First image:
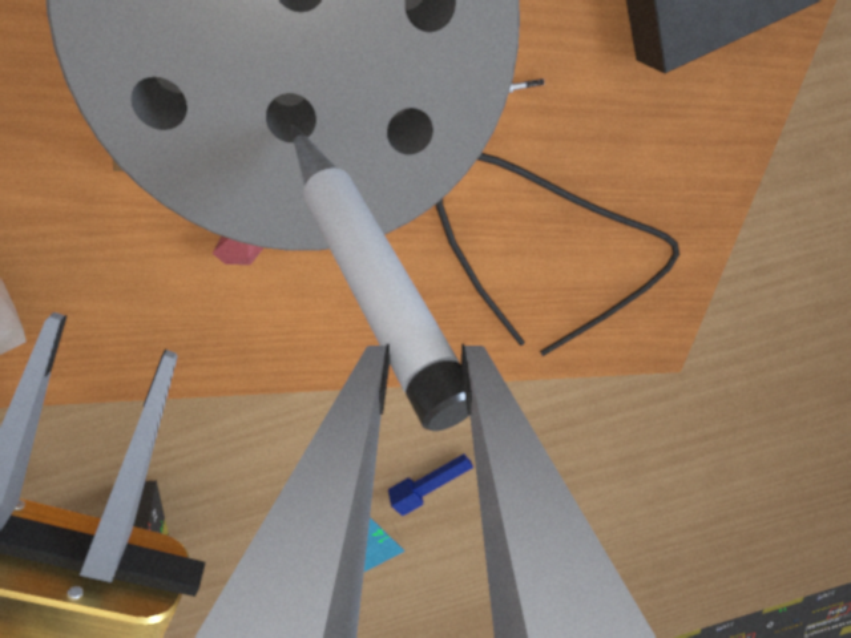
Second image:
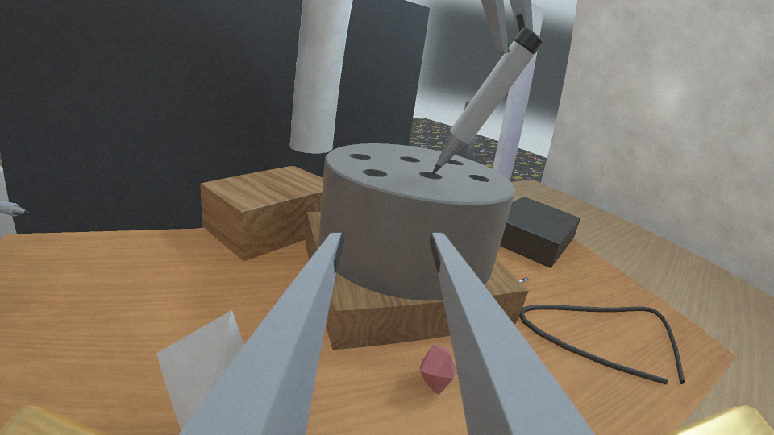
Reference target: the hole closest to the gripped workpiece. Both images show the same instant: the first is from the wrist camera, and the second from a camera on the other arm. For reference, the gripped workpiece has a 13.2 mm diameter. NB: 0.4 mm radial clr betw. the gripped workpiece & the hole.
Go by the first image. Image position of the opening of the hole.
[291, 118]

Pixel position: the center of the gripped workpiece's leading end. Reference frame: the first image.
[292, 126]

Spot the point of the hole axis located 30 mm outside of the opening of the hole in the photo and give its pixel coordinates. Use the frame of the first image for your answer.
[294, 155]

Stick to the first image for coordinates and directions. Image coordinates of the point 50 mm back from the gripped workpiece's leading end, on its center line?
[361, 249]

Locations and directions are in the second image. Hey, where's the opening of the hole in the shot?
[430, 175]

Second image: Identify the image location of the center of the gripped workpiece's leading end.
[432, 173]

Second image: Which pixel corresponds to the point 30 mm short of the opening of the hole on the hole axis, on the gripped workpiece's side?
[439, 125]

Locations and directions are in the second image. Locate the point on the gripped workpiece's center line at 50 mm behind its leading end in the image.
[483, 104]

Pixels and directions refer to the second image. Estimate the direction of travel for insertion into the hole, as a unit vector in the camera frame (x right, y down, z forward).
[-0.14, 0.91, 0.39]

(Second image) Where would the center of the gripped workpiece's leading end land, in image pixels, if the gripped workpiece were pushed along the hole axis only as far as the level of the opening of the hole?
[432, 176]

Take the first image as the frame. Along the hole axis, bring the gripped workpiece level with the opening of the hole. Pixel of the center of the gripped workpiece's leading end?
[292, 124]

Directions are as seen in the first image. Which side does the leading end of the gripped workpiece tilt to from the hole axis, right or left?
left

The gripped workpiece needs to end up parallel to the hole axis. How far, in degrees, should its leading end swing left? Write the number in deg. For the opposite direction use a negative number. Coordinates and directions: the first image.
-15.4

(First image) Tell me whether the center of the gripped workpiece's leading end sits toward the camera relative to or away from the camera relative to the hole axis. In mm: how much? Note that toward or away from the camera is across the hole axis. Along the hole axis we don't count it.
away, 2 mm

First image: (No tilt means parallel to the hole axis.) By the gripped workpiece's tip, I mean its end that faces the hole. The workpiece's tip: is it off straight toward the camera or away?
Toward, by 19.7°.

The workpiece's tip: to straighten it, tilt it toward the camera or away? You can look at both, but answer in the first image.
Away, by 19.7°.

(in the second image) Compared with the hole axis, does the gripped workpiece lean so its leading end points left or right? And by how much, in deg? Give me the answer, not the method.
left, 24.0°

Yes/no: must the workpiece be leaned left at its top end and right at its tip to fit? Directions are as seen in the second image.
yes

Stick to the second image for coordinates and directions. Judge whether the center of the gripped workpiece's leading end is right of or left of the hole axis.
right

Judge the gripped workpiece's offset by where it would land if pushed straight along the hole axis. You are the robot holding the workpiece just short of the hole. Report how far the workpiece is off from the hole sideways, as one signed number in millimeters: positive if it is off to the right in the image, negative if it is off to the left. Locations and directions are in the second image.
+1 mm

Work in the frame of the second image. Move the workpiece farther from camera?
Yes

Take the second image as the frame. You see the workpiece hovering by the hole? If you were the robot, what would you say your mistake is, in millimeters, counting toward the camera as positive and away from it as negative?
+1 mm
